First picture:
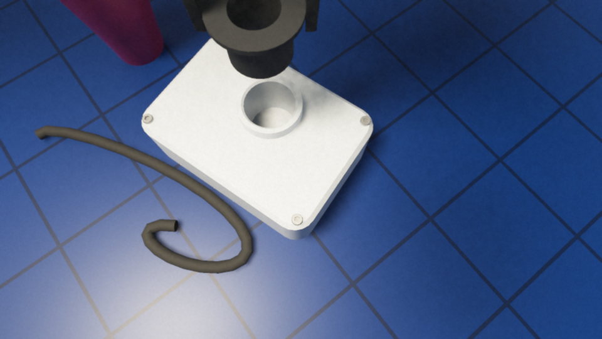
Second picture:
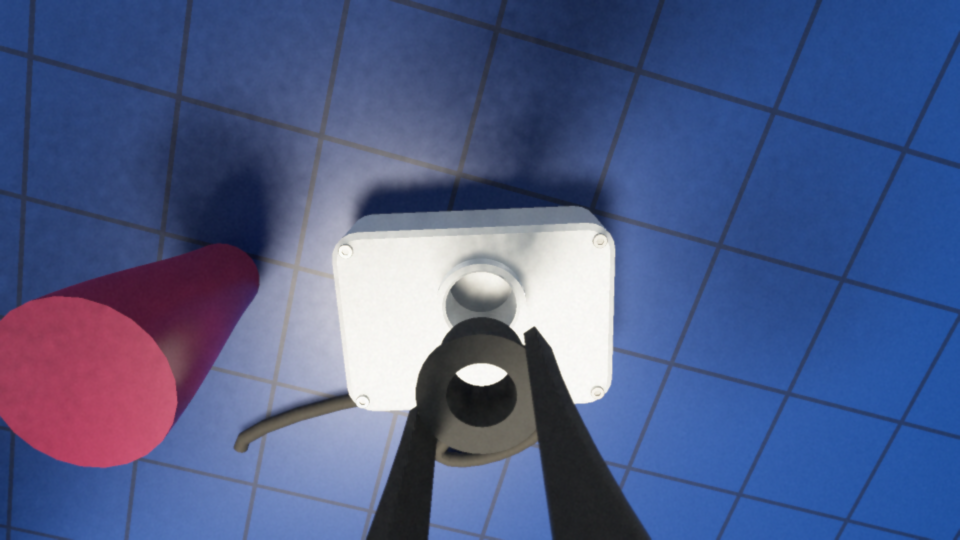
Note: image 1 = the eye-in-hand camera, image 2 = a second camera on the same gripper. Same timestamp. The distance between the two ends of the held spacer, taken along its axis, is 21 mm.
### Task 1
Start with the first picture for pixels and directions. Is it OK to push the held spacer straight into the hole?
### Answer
Yes. It's lined up and straight, so slide it straight in.

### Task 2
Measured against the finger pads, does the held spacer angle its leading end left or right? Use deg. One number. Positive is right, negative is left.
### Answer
+0.2
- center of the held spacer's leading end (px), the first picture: (261, 50)
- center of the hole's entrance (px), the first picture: (269, 103)
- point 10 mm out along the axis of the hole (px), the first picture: (267, 91)
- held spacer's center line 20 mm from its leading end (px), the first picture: (254, 9)
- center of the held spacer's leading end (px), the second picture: (481, 357)
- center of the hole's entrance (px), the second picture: (481, 307)
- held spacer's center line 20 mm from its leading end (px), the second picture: (481, 394)
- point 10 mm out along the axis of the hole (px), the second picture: (481, 319)
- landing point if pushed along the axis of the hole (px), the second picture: (481, 307)
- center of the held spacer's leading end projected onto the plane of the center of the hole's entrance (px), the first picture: (269, 103)
